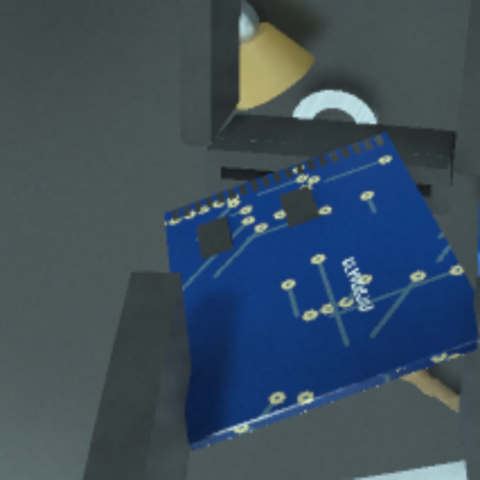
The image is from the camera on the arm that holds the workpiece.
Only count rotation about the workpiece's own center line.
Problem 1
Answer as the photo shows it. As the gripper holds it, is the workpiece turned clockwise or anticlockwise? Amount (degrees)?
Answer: Anticlockwise, 17.7°

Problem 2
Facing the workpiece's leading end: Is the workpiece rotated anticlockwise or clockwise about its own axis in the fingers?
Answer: Clockwise
